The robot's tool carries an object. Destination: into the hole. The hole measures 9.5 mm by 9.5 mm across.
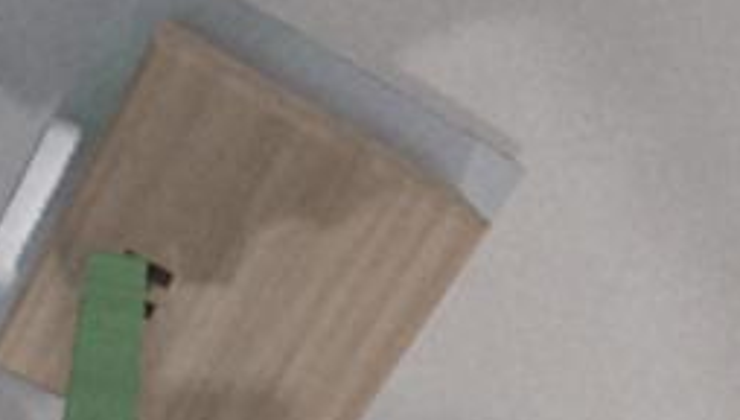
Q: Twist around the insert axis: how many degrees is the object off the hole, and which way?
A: 14°, counterclockwise
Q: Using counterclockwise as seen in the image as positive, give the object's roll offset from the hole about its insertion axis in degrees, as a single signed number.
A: 14
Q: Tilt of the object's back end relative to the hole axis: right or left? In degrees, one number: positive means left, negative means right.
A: -7
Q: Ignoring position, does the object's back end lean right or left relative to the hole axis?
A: right
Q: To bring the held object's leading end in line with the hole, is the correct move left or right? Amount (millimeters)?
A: right, 4.2 mm
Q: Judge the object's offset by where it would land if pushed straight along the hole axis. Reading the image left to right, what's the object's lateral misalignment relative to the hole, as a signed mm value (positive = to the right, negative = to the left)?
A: -4.2 mm
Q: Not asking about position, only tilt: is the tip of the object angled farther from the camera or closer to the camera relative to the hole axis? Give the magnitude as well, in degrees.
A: closer, 17°
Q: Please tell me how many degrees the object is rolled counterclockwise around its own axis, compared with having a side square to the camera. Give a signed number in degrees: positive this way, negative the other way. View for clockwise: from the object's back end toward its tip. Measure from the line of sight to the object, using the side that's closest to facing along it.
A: -7
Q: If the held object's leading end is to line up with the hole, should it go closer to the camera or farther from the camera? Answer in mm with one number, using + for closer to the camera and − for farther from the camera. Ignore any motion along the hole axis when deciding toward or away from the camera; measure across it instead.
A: -2.3
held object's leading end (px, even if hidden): (114, 273)
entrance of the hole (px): (136, 285)
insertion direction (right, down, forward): [0.00, -0.34, 0.94]
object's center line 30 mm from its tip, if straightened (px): (88, 343)
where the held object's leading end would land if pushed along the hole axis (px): (116, 265)
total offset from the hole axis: 4.8 mm
